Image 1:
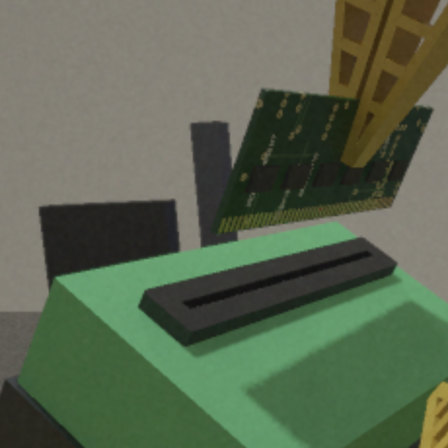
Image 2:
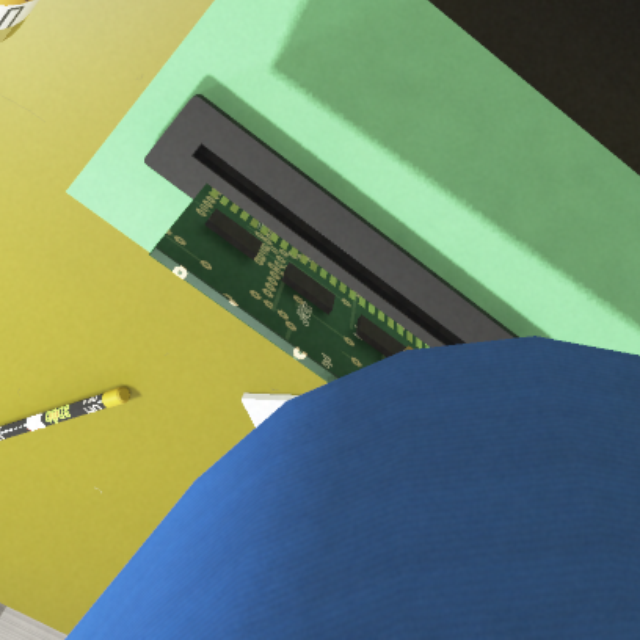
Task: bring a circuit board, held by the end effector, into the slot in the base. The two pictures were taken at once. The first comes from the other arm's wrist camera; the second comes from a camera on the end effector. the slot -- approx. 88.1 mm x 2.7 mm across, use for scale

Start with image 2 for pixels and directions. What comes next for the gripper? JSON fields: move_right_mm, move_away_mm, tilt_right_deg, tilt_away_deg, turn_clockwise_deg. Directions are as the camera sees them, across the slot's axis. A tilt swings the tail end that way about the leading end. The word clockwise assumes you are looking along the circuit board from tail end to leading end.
{"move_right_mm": -2.5, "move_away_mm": -3.0, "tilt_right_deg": 6, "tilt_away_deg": -2, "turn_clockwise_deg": 1}
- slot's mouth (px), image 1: (294, 274)
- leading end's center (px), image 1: (316, 217)
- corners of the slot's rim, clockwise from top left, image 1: (185, 300), (366, 250), (372, 255), (193, 307)
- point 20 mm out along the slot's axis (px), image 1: (325, 212)
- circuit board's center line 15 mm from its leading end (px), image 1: (338, 164)
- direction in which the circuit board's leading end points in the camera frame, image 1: [-0.38, 0.86, 0.34]
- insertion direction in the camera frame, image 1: [-0.45, 0.80, 0.41]
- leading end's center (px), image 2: (413, 340)
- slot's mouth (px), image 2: (386, 292)
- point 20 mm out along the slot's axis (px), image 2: (395, 329)
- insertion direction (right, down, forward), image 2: [-0.09, -0.16, 0.98]
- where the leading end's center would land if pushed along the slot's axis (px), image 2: (403, 303)
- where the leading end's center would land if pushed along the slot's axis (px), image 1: (286, 277)
